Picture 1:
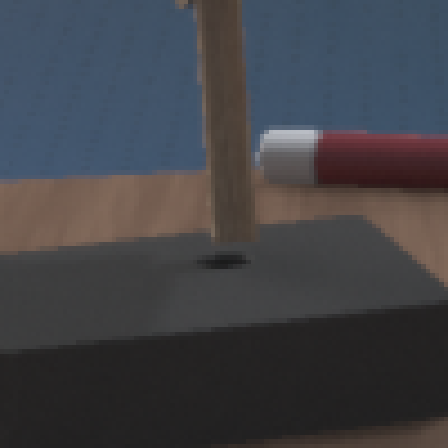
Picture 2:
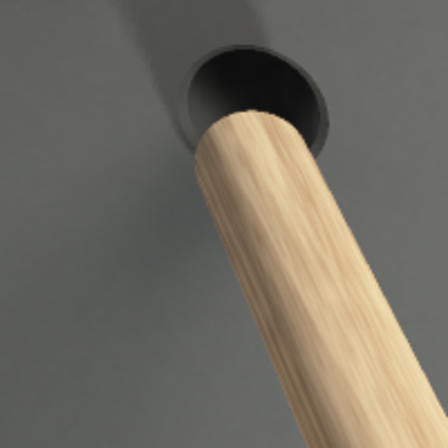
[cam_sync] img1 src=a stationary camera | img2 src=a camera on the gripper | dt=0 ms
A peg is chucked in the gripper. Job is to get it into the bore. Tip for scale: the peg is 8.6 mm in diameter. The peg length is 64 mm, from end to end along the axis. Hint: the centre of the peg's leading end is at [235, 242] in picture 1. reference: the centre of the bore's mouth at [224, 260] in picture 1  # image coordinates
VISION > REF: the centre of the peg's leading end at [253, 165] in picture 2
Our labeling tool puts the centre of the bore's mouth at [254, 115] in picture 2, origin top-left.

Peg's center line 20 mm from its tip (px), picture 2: [323, 316]
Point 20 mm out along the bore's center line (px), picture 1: [218, 155]
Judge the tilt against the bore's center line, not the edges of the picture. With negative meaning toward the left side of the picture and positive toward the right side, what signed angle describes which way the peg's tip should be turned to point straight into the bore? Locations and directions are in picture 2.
+13°
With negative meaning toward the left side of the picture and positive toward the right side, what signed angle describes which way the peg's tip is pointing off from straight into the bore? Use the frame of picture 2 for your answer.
-13°
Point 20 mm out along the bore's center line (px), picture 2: [253, 268]
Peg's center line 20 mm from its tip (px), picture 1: [227, 134]
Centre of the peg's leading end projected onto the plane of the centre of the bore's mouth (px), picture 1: [236, 260]
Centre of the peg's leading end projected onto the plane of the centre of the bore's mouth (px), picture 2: [253, 141]
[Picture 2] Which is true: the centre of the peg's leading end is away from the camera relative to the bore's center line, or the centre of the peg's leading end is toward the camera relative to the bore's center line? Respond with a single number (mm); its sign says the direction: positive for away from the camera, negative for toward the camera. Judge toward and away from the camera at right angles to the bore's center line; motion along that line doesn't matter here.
2.1
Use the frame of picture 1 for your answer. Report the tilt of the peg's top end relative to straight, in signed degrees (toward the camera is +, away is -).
-13°
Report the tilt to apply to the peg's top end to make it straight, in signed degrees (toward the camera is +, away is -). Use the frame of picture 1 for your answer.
+13°
